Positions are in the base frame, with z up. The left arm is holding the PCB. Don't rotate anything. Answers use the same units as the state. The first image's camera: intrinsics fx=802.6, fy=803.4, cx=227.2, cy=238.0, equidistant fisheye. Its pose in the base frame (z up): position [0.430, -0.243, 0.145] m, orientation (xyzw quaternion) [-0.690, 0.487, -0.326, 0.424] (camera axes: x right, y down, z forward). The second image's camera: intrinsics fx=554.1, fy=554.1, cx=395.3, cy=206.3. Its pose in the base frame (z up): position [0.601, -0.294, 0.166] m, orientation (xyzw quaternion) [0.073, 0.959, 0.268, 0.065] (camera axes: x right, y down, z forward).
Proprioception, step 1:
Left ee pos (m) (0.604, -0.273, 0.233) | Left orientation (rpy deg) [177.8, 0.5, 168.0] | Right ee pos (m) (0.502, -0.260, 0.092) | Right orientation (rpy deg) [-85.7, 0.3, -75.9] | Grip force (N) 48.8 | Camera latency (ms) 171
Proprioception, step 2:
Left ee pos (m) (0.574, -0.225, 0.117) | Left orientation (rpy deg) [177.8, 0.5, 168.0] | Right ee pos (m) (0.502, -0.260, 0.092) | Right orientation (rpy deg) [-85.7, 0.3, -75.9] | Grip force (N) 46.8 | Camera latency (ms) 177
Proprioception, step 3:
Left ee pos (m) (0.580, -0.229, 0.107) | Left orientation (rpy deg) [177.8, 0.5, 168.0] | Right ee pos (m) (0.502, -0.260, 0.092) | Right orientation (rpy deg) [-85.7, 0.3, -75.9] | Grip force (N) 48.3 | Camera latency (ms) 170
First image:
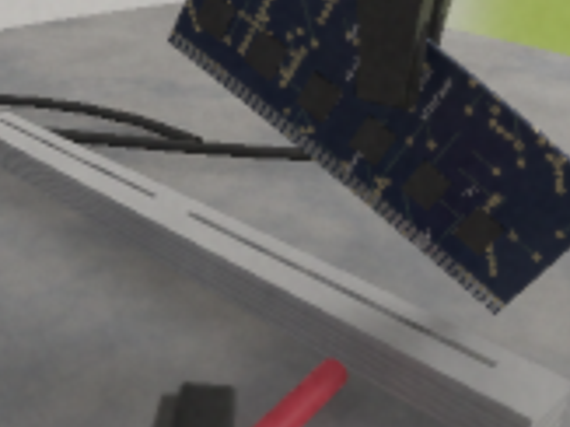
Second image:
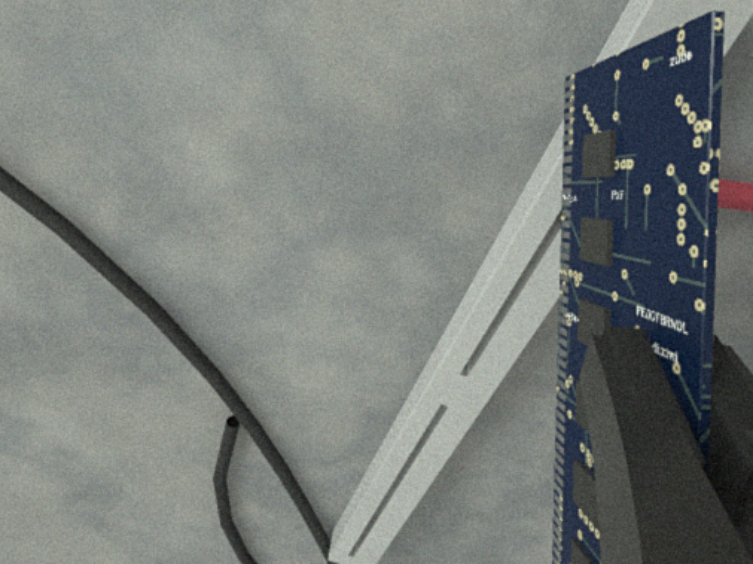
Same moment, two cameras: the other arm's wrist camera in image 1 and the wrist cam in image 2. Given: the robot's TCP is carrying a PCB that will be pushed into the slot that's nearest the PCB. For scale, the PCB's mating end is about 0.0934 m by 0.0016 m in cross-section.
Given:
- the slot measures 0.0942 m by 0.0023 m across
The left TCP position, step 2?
(0.574, -0.225, 0.117)
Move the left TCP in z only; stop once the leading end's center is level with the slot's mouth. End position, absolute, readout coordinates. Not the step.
(0.580, -0.229, 0.081)
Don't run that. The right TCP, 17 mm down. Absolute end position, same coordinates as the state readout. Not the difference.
(0.502, -0.260, 0.075)
